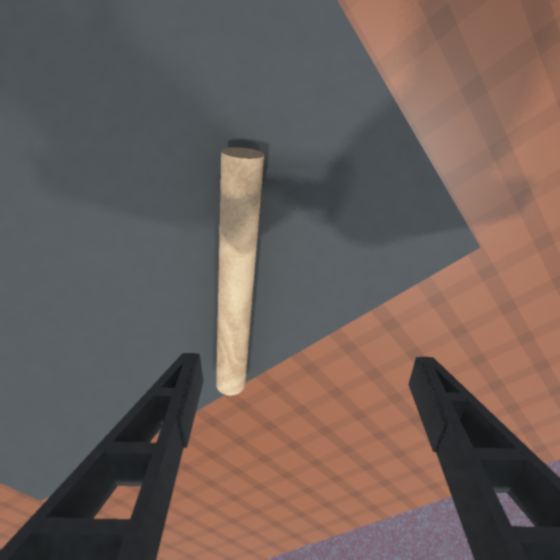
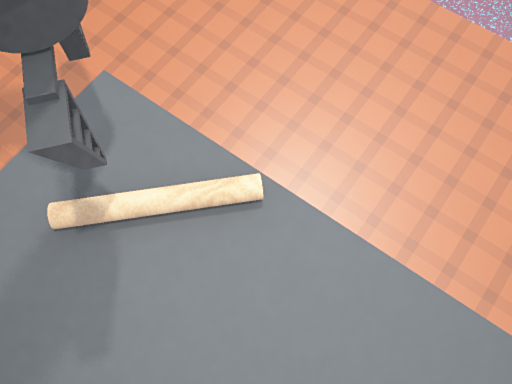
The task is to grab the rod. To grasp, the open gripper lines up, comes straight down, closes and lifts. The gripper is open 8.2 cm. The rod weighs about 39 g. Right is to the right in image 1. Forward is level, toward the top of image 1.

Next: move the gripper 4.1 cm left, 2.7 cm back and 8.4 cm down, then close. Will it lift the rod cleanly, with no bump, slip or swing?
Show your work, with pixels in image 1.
Open fingertips: [167, 299] and [298, 301]
Their height above the table: 1.8 cm
Way in: clear.
The fingers overlap it by 0.4 cm from their tips.
They meet a corner or a slope.
That's too steep for friction to hold.
Answer: No.

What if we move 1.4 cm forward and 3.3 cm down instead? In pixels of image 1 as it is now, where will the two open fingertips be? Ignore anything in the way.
[212, 290] and [396, 293]

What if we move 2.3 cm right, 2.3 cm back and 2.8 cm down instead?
[266, 359] and [434, 362]

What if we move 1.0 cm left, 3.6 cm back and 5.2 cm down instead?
[209, 344] and [354, 346]
